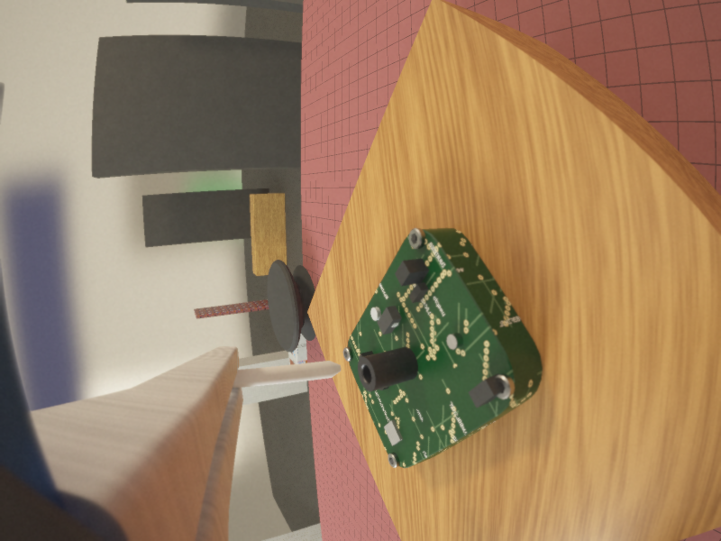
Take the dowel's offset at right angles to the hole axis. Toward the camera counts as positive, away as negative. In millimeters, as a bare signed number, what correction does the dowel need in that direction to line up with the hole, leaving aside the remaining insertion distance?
2.9
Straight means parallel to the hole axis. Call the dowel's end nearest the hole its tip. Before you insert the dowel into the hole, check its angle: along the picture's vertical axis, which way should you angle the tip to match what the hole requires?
Up
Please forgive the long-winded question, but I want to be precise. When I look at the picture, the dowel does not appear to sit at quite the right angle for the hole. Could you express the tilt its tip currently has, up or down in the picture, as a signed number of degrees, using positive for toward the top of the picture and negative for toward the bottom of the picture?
-5.6°
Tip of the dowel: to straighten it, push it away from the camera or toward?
Away
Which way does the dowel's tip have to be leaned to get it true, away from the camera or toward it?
Away
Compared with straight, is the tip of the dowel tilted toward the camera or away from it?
The tip is tilted 7.2° toward the camera.
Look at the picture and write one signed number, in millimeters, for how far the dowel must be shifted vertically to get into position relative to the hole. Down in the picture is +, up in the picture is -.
+4.0 mm
